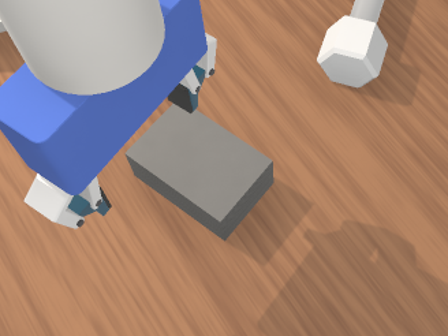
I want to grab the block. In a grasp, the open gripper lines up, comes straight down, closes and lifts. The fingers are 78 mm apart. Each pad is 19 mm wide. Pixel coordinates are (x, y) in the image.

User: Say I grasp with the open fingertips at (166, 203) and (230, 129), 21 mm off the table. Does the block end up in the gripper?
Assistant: Yes
